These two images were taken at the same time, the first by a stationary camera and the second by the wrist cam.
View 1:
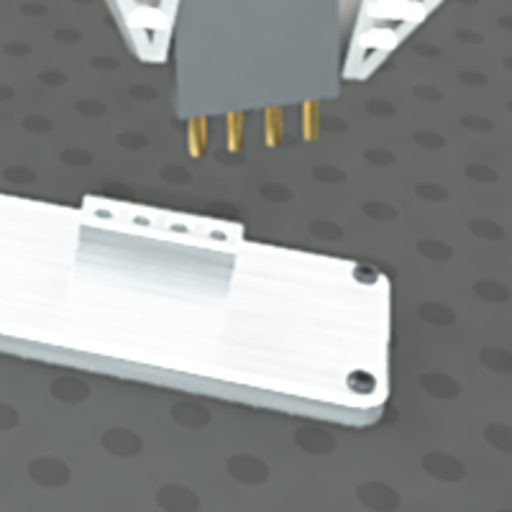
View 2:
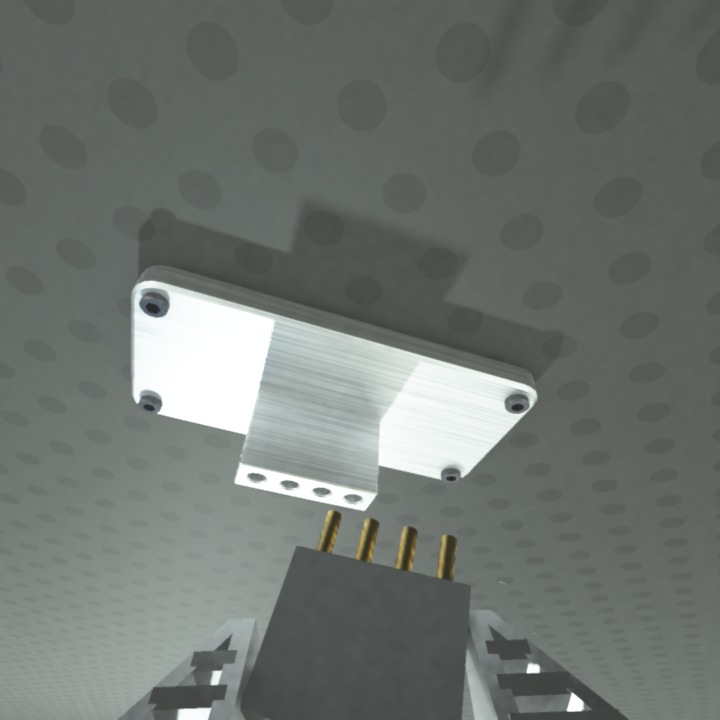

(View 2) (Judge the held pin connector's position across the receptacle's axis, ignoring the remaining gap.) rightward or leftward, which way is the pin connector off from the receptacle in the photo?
rightward

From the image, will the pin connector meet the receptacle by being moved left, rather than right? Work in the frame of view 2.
Yes

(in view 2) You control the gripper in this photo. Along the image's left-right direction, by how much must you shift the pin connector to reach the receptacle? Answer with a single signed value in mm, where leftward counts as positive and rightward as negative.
+19.6 mm

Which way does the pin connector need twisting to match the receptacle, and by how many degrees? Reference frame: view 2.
Clockwise, 19°

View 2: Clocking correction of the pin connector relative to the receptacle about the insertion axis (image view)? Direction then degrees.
CW 19 deg

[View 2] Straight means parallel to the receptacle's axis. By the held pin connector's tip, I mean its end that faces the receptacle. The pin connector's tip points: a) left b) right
b

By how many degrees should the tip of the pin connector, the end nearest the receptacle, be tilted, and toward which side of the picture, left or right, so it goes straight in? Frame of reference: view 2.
10° to the left

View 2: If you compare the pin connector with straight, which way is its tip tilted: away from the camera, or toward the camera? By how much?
Away from the camera, 5 degrees

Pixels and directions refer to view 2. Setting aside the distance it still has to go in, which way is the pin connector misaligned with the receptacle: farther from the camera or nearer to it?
Nearer
